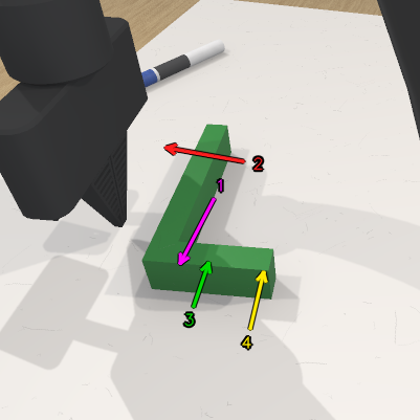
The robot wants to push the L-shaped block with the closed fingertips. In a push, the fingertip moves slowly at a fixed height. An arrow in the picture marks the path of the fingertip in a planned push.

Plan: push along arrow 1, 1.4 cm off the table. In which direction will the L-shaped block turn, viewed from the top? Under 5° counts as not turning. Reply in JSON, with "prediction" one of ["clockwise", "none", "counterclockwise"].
{"prediction": "none"}
